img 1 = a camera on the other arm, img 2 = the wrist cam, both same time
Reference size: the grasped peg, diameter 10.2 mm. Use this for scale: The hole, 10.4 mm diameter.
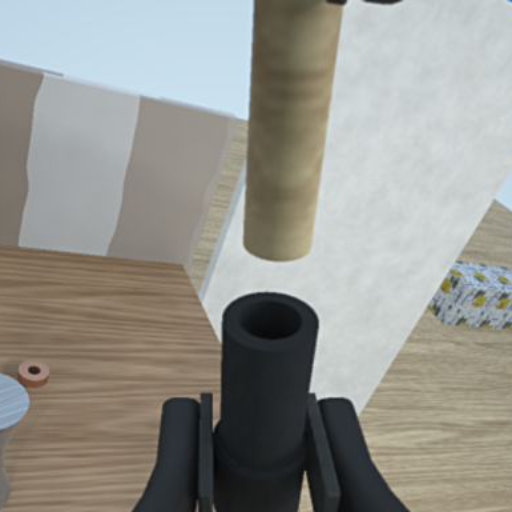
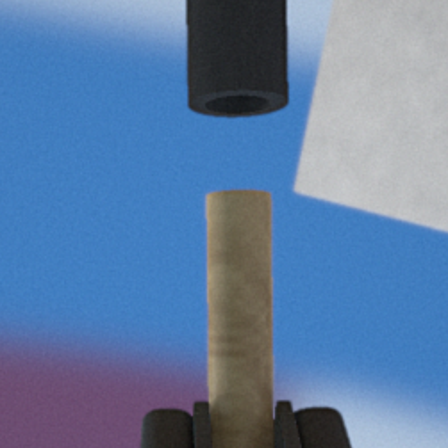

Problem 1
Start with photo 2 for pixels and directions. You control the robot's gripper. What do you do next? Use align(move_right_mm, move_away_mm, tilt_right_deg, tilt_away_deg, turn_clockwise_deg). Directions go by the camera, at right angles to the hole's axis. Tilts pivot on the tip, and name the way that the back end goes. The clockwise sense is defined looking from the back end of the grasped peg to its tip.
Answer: align(0.1, 0.0, 0, 0, 0)
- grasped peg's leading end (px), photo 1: (277, 243)
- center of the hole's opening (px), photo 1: (270, 319)
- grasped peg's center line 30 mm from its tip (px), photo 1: (297, 15)
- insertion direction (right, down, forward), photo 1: [0.00, 0.78, 0.62]
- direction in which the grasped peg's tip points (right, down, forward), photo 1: [0.00, 0.78, 0.63]
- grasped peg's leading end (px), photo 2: (238, 194)
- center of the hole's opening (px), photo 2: (237, 104)
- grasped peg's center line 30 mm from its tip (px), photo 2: (241, 385)
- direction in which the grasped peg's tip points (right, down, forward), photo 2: [-0.01, -1.00, 0.01]
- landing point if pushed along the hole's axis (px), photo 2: (237, 104)
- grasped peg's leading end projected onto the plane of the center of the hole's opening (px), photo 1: (270, 319)

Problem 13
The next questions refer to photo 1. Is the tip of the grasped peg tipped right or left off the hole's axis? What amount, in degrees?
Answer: 0 deg

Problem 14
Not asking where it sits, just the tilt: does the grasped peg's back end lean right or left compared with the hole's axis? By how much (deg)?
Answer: 0 deg
